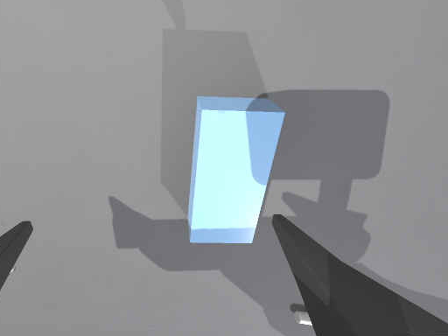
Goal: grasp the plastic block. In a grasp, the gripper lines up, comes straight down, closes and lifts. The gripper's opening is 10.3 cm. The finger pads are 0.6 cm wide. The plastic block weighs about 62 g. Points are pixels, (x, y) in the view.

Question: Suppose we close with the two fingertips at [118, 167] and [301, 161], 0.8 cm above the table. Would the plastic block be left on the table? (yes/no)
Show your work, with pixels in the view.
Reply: Way in: clear.
The fingers overlap it by 1.3 cm from their tips.
Width at the pads: 3.7 cm
Once gripped, the pads press on it head-on.
Weight: about 62 g
Center of mass: [226, 175], 0.6 cm horizontally from the middle of where it's gripped
The pads can hold that.
Answer: no
